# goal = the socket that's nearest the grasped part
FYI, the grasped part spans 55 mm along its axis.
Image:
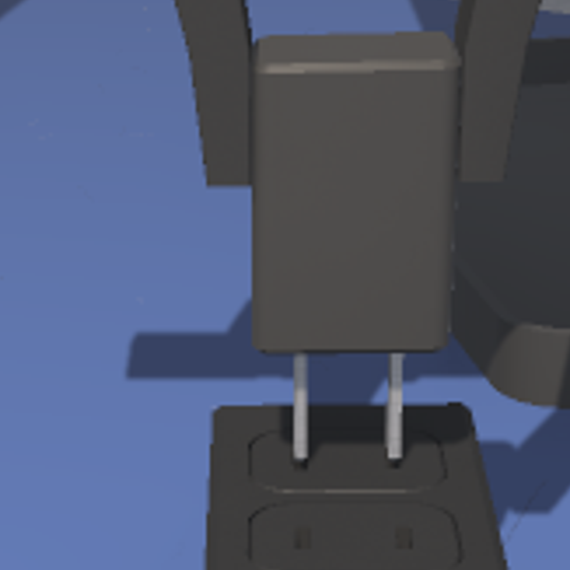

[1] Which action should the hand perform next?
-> It's lined up and straight, so slide it straight in.
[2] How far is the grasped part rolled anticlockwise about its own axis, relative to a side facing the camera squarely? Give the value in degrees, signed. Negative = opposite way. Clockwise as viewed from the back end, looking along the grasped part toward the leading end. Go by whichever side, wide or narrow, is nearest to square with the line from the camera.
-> +3
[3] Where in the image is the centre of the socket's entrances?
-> [346, 459]
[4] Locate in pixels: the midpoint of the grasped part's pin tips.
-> [346, 451]
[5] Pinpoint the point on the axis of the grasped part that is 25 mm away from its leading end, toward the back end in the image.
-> [349, 278]
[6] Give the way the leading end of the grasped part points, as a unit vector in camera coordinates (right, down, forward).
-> [0.04, 0.89, 0.46]
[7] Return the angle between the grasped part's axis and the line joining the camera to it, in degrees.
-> 66°
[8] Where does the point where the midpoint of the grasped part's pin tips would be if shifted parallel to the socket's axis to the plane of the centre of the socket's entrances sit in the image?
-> [346, 459]
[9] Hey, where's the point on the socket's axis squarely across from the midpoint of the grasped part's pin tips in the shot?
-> [346, 451]
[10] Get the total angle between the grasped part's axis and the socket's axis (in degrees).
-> 0°
